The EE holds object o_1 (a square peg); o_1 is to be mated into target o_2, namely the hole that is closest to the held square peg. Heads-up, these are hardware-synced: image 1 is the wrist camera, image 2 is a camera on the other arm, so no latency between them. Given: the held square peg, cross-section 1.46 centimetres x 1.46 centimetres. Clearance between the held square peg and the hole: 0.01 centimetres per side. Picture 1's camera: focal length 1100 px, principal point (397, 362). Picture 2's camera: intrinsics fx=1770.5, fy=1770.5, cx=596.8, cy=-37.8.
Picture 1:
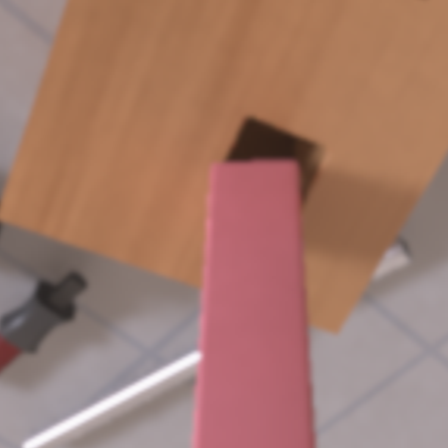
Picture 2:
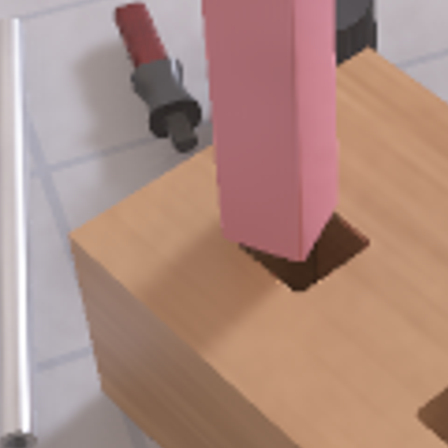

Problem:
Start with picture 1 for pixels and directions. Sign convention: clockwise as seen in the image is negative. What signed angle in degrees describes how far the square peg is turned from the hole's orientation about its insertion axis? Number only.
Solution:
25

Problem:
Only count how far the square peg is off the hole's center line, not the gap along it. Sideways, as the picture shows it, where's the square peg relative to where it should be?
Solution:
Too far left

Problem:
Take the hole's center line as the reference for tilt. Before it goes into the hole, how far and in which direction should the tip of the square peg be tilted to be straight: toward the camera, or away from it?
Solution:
3° toward the camera

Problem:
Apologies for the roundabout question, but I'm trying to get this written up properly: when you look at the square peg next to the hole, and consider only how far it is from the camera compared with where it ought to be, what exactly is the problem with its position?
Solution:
It's too far from the camera

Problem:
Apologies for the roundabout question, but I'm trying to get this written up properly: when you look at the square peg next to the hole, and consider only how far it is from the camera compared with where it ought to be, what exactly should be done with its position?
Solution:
Move it closer to the camera
